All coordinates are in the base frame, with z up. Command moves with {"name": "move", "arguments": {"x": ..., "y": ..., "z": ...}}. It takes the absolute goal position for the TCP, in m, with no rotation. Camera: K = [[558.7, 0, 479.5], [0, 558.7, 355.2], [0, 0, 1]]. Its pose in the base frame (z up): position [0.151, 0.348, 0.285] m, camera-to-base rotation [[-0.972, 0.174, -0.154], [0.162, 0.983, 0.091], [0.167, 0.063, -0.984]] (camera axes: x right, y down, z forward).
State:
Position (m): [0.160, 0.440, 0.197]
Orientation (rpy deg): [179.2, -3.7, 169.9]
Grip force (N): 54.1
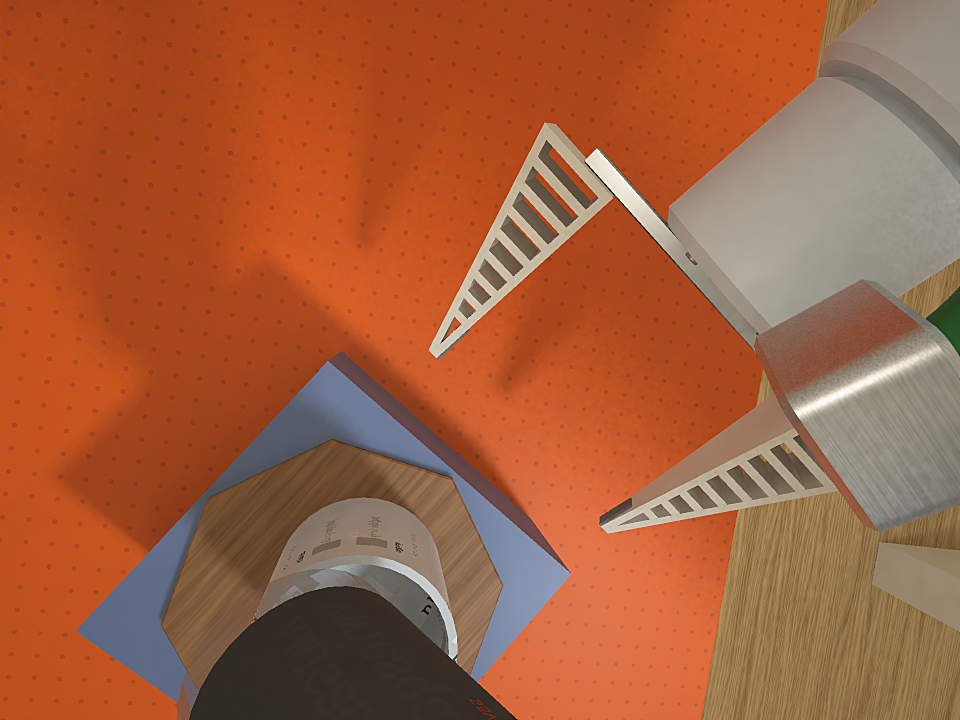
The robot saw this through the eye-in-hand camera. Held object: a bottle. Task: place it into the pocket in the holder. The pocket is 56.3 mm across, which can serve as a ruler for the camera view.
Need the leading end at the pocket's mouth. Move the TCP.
{"name": "move", "arguments": {"x": 0.148, "y": 0.449, "z": 0.182}}
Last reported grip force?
54.1 N
